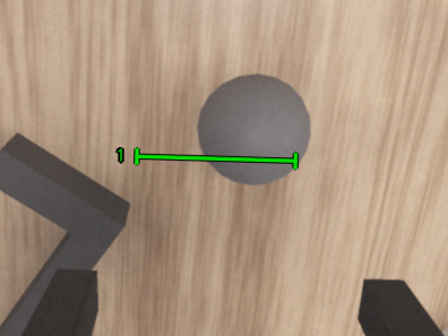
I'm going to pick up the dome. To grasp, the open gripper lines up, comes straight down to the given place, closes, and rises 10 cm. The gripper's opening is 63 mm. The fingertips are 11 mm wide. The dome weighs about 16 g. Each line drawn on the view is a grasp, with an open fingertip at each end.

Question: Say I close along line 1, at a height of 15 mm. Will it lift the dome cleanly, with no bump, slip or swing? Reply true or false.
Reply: false
